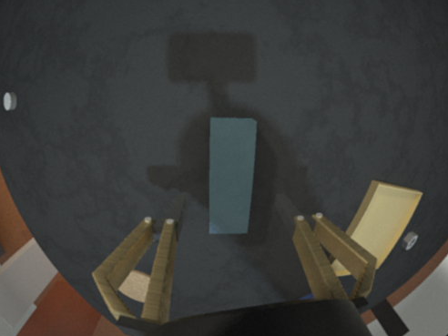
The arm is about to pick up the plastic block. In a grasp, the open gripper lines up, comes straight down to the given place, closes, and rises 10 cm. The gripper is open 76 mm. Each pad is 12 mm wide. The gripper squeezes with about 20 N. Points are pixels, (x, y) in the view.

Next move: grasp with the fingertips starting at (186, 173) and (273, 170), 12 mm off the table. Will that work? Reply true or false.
true
